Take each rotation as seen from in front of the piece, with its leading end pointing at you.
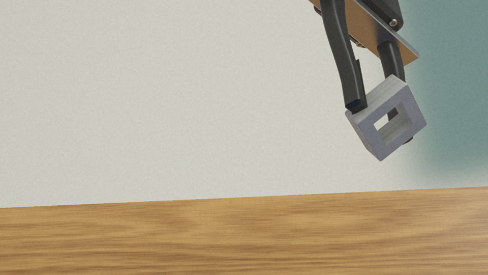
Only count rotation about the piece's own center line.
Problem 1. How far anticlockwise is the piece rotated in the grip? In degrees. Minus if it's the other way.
-18
